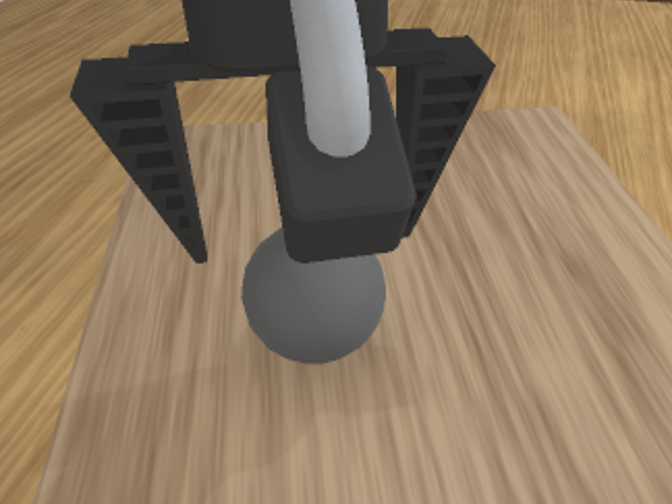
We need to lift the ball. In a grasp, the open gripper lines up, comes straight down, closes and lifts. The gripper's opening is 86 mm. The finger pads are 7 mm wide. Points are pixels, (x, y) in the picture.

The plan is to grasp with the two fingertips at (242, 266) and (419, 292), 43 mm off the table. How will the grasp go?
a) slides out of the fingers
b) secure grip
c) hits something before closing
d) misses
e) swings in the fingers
b
